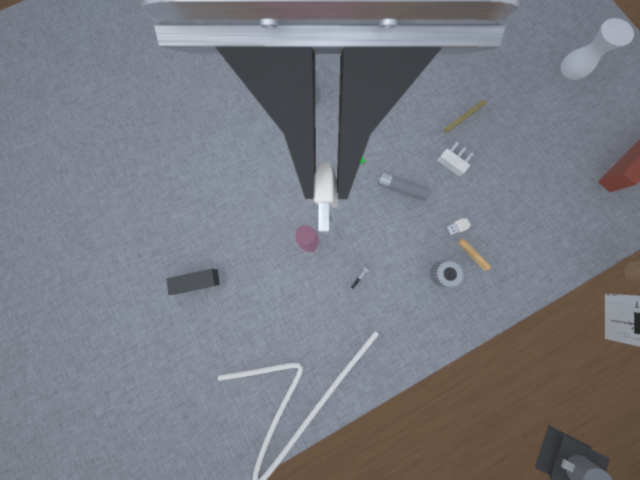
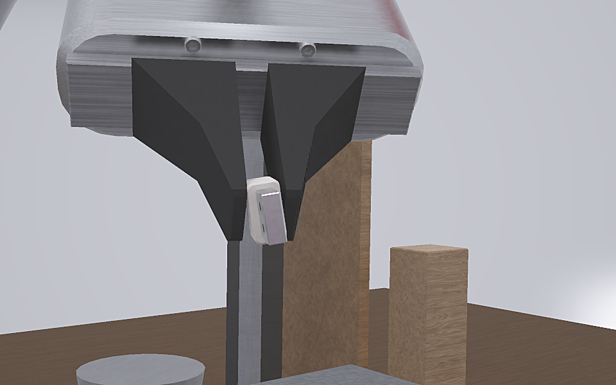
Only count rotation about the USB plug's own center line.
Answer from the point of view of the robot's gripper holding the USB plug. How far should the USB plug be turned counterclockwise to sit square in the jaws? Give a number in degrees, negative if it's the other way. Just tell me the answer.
+9.9
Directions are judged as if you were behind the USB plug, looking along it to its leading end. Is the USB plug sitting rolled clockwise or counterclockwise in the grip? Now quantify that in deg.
9.9° clockwise
